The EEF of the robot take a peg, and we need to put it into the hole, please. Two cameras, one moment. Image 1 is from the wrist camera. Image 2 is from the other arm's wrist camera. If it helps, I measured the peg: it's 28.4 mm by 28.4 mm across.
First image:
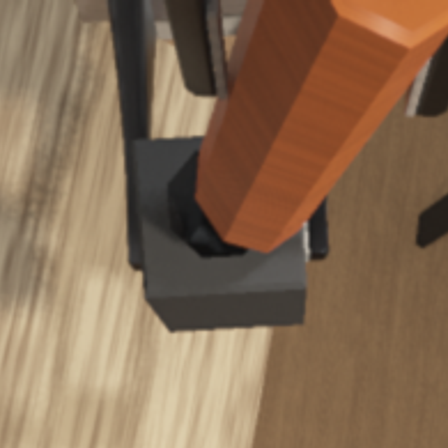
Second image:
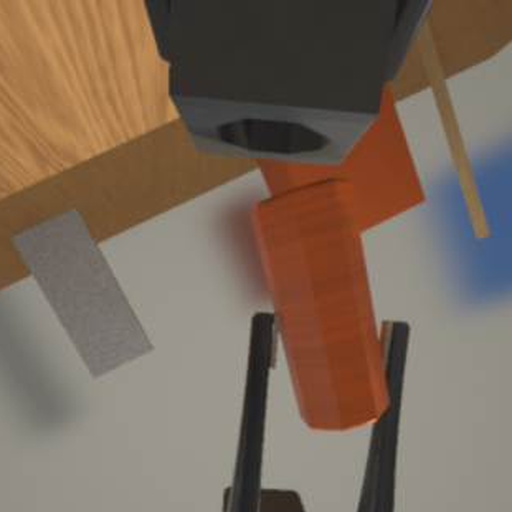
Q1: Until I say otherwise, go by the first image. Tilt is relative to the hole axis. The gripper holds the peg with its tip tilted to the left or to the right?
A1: The tip is tilted to the left.
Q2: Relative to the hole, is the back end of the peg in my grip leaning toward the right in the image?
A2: Yes
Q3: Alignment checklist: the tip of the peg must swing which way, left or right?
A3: right
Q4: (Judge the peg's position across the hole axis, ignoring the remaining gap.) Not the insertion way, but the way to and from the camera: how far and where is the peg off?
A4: 6 mm too close to the camera
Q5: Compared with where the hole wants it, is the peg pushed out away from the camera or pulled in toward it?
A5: Pulled in
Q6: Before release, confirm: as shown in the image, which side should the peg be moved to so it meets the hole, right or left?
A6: Left
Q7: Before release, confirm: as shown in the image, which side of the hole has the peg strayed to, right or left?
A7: Right
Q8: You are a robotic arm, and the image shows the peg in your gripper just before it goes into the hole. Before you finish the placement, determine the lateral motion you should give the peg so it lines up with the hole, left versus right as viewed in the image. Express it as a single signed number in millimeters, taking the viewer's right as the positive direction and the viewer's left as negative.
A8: -9 mm
